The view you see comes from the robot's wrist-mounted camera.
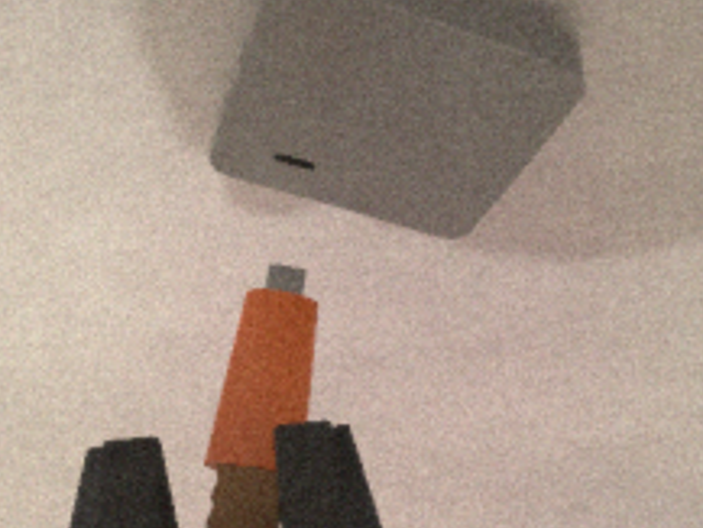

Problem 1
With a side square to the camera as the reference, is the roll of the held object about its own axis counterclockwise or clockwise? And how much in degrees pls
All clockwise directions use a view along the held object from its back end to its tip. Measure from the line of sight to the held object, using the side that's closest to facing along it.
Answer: Unclear from this view: somewhere between 23 deg clockwise and 9 deg counterclockwise. A closer look or another angle would help.
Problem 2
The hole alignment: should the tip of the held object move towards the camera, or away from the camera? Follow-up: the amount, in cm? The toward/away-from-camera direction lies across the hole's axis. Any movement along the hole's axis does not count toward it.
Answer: towards, 0.5 cm
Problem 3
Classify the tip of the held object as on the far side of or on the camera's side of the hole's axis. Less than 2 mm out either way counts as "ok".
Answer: far side
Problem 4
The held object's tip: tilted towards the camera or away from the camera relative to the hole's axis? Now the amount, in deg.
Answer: 0 deg
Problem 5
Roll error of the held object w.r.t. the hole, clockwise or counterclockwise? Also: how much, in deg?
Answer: Unclear from this view: somewhere between 1 deg counterclockwise and 34 deg counterclockwise. A closer look or another angle would help.
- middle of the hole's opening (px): [294, 161]
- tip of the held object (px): [287, 267]
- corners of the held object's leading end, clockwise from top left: [268, 262], [306, 269], [305, 272], [268, 266]
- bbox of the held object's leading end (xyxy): [268, 262, 306, 272]
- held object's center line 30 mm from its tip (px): [255, 457]
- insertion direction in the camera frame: [0.16, -0.88, 0.44]
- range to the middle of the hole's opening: 13.8 cm
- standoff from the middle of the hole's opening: 1.6 cm
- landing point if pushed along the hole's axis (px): [301, 184]
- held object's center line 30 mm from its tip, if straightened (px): [255, 457]
